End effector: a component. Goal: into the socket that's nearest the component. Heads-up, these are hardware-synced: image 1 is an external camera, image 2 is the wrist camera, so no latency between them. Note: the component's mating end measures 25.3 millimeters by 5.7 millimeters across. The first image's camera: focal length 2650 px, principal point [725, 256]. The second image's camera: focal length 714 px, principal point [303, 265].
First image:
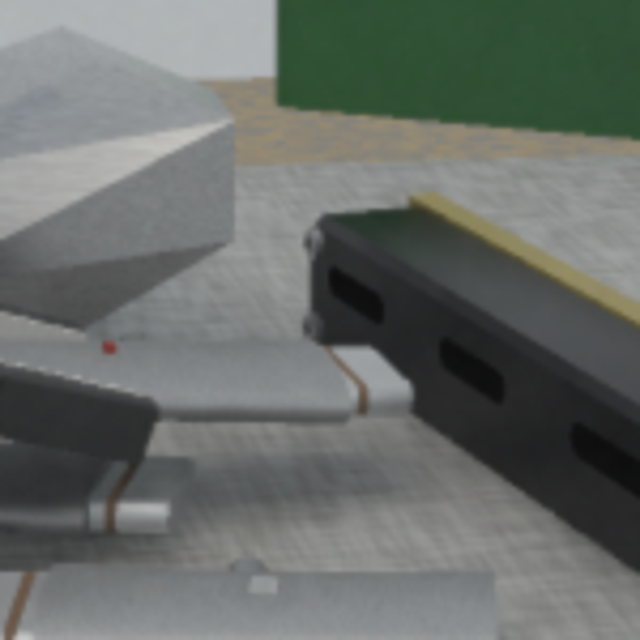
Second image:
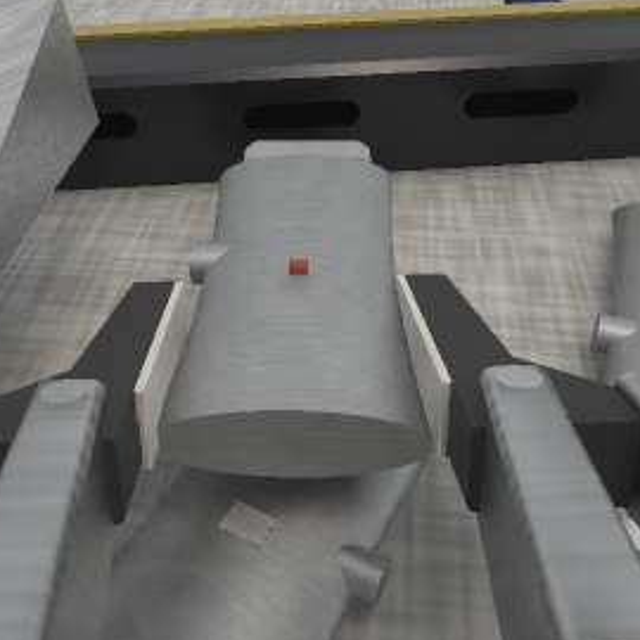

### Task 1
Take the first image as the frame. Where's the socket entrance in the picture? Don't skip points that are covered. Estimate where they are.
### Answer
[471, 370]

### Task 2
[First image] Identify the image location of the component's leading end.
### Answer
[388, 381]

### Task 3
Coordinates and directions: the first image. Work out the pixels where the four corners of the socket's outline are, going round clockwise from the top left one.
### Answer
[440, 333], [505, 375], [504, 409], [439, 366]

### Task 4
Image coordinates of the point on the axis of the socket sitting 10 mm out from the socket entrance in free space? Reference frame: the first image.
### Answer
[419, 376]

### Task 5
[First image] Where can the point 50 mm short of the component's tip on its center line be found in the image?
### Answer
[101, 380]

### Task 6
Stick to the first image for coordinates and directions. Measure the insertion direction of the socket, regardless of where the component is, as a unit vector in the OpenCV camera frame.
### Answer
[0.85, -0.09, 0.52]

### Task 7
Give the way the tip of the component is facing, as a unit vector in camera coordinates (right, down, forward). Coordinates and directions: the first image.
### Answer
[0.88, 0.02, 0.47]

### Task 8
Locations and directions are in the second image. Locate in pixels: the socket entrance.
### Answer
[301, 115]

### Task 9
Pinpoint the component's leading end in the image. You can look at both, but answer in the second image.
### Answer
[307, 152]

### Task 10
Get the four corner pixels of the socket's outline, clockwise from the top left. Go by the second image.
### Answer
[243, 106], [359, 99], [358, 125], [245, 131]

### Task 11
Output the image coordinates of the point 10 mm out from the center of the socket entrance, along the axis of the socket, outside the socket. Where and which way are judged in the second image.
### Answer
[305, 138]

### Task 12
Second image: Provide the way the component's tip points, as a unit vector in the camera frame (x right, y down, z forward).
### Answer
[0.03, -0.56, 0.82]

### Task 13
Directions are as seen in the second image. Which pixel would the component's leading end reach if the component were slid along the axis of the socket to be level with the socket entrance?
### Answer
[302, 115]

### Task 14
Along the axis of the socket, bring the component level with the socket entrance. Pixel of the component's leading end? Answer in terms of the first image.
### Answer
[471, 370]

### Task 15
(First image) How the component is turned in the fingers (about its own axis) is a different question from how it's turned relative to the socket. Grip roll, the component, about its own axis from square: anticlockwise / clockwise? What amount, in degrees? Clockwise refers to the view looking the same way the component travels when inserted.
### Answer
0°

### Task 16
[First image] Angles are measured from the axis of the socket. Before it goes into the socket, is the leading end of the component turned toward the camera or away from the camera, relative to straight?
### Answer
toward

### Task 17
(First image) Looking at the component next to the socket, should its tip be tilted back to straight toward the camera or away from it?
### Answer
Its tip should be tilted back away from the camera.

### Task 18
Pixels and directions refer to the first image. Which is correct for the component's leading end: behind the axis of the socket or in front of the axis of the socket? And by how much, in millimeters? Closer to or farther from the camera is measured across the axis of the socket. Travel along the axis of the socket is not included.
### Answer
In front, 0.1 mm

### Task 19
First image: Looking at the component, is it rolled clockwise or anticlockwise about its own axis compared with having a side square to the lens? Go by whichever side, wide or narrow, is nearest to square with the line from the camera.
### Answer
Clockwise

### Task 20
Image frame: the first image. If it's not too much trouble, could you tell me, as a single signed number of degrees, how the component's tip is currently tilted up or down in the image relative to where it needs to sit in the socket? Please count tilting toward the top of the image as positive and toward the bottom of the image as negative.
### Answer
-7°

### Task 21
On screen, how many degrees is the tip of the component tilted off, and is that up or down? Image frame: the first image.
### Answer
7°, down

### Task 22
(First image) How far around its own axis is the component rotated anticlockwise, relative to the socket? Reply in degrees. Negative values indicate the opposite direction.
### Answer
-1
